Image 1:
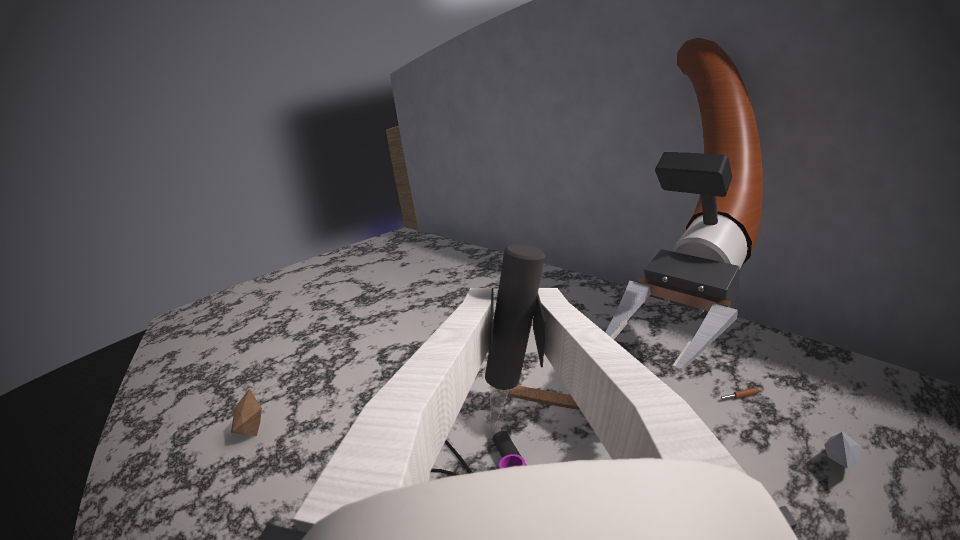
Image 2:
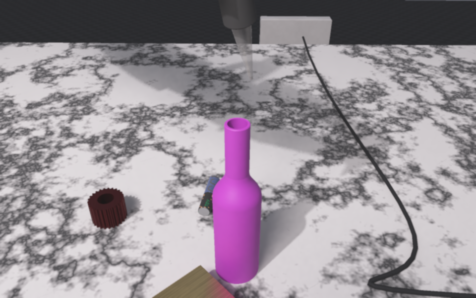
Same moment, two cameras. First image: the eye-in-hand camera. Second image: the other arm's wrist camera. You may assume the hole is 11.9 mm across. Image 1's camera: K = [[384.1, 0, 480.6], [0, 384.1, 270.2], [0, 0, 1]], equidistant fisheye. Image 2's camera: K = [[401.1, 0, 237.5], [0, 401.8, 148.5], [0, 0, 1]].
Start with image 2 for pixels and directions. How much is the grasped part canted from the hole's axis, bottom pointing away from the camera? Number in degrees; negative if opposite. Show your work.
If it were straight, the grasped part would be seen about 66° from end-on
It's seen about 55° from end-on
Its top leans 66 - 55 = 11° nearer to the camera, so its bottom points further from the camera
So: 11
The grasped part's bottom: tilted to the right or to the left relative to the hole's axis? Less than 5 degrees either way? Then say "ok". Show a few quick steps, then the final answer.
Bottom at [251, 78]
30 mm back along its center line: [241, 29]
If it were straight, that would be at [252, 23]
The difference has a component of 10.6 px to the left
At about 2.01 px/mm, that's 10.6 / 2.01 = 5.3 mm
Its top leans asin(5.3 / 30) = 10° that way, so its bottom points to the right
So: Right
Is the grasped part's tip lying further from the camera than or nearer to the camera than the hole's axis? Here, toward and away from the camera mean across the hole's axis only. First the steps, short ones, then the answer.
Image 2: bottom at [251, 78], hole at [237, 123]
Image 1: bottom at [492, 429], hole at [511, 463]
Let g be the gap along the axis, d the offset away from image 2's camera, and s the offset to the right in image 2
s ≈ 7.3 mm
In image 2 it looks 24.5 mm out along the axis: 0.87 g + 0.5 d - 0.01 s = 24.5
In image 1 it looks -7.3 mm across the axis (right is positive): -0.84 d - 0.54 s = -7.3
Solving: g = 25.9 mm, d = 4.0 mm
So: Further
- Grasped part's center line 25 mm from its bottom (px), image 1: [499, 394]
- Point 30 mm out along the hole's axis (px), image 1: [505, 427]
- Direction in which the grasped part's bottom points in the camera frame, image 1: [-0.12, 0.92, 0.37]
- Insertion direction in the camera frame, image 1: [0.15, 0.92, 0.35]
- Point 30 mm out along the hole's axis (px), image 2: [237, 74]
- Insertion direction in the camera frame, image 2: [0.00, 0.83, 0.55]
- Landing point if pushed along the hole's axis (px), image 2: [250, 120]
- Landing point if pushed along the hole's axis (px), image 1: [498, 460]
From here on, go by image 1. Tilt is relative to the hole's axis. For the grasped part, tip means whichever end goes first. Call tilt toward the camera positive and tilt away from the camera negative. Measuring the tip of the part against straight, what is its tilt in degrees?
-3°
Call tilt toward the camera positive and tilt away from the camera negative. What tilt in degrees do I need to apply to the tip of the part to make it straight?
+3°
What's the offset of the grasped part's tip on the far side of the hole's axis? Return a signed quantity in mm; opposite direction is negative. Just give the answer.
4.2
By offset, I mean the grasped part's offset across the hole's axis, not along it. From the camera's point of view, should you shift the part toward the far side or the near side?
The near side
